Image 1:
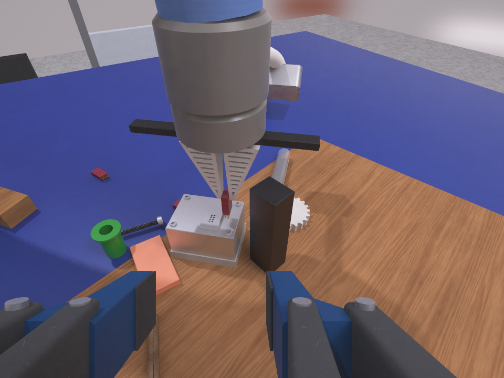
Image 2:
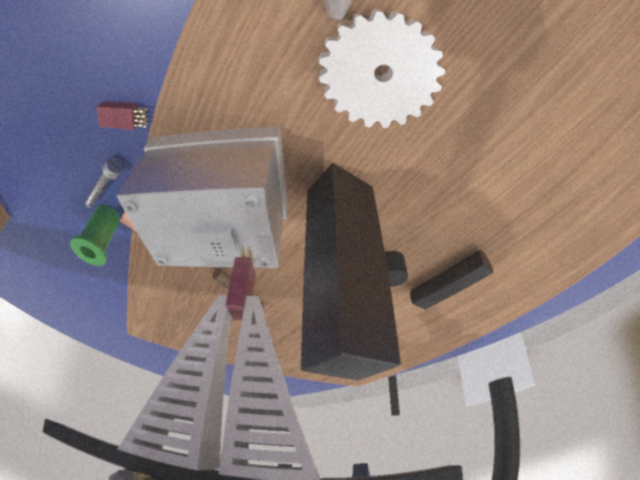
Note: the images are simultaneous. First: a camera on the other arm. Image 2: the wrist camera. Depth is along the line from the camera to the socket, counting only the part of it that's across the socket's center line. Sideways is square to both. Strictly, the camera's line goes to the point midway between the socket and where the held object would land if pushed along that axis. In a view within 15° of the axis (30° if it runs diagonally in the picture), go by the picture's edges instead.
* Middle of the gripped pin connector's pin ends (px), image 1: (227, 215)
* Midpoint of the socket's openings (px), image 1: (211, 218)
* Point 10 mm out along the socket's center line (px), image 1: (210, 210)
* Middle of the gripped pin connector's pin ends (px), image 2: (248, 252)
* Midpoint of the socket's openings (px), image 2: (217, 249)
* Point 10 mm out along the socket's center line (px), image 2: (212, 269)
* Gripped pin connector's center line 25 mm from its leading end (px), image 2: (238, 309)
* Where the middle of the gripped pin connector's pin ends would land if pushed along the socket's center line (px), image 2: (249, 245)
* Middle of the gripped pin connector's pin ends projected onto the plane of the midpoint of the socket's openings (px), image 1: (228, 218)
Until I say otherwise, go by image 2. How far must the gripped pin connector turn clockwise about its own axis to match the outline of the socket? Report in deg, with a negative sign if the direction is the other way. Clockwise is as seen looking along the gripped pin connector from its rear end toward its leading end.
0
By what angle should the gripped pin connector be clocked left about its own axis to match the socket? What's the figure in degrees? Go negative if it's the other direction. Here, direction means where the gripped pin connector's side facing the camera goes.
0
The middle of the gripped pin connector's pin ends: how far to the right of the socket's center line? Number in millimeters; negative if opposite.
12.3
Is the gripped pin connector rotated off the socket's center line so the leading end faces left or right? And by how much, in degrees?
0°
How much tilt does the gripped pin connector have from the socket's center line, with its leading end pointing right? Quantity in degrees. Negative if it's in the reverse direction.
0
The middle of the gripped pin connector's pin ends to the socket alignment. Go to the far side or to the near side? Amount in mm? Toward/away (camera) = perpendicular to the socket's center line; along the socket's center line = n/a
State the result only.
Far side, 7.8 mm
